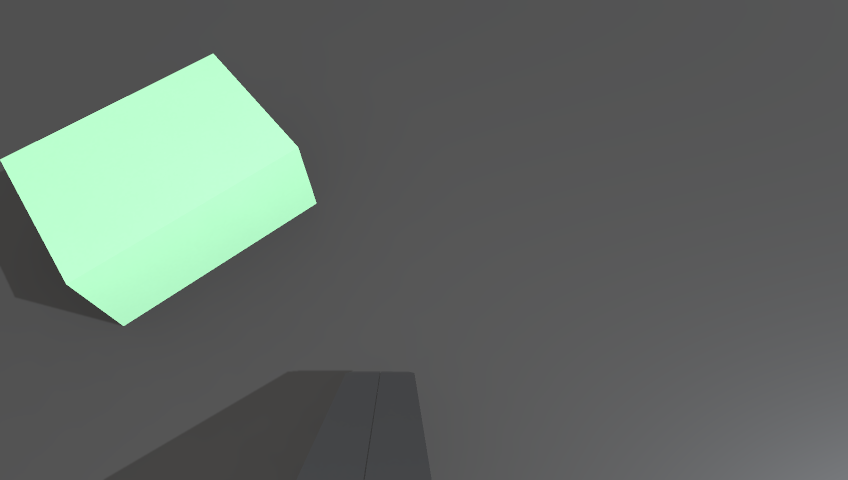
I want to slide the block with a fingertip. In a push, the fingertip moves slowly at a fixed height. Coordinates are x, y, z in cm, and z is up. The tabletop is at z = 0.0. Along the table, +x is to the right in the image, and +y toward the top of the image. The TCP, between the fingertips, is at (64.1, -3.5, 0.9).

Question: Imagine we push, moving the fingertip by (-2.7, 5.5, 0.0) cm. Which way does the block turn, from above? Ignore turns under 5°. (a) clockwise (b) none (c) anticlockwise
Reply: c

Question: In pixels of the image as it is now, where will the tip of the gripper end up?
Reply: (284, 167)

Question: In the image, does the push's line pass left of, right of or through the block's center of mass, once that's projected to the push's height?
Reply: Right of it

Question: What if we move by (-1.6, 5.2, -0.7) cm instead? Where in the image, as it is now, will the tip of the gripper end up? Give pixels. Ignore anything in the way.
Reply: (330, 194)

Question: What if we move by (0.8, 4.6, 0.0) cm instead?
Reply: (421, 196)

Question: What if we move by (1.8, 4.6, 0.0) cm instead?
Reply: (463, 197)
